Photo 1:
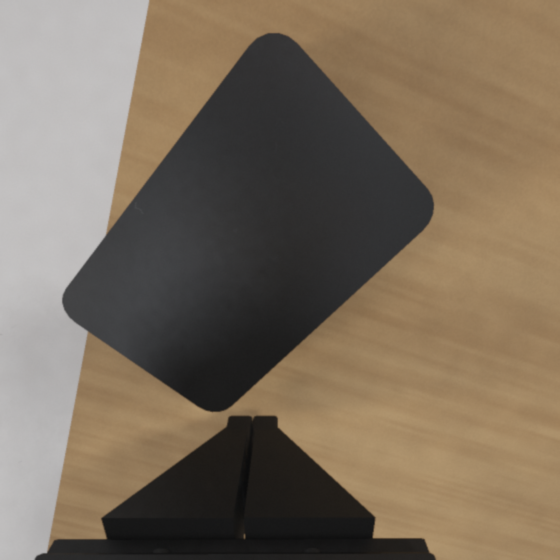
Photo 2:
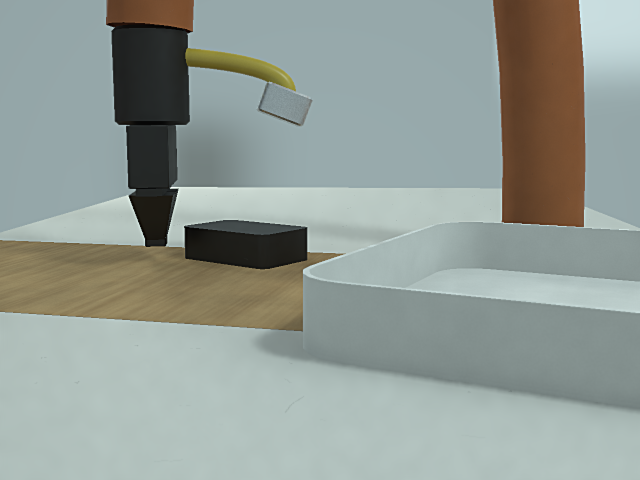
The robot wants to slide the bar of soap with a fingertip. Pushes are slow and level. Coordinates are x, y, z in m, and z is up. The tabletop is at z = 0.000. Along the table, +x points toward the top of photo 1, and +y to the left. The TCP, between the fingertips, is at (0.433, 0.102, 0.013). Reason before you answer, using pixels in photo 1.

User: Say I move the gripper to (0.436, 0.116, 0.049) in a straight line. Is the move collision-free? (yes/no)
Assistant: Path of the gripper's tip: (253, 432) to (188, 529)
Height above the table: 0.013 m to 0.049 m
Nothing is in the way.
Answer: yes
